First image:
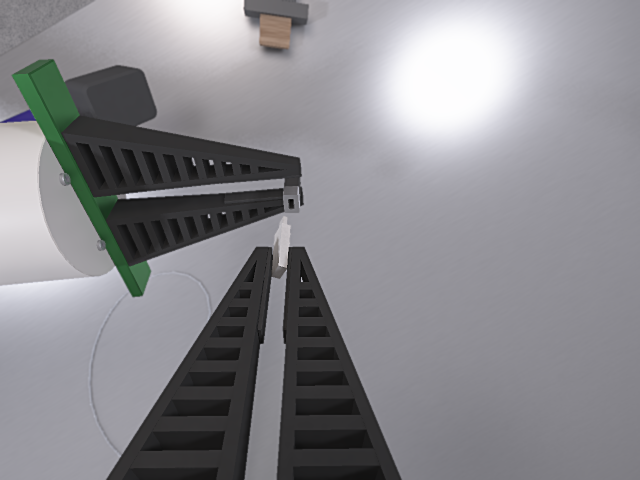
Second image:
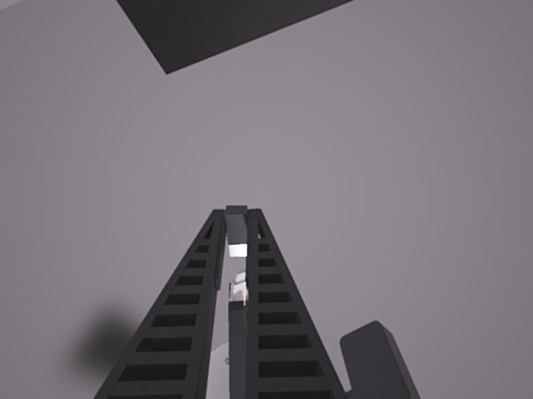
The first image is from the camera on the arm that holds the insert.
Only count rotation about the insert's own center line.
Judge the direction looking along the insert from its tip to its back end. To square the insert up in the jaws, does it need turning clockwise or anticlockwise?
Clockwise

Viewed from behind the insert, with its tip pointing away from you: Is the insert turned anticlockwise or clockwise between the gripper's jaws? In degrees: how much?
Clockwise, 25.5 deg

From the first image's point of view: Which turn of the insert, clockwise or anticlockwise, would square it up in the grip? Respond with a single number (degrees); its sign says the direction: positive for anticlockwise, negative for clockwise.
25.5

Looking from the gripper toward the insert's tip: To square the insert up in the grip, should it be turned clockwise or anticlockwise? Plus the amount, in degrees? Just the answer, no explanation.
Anticlockwise, 25.5 deg
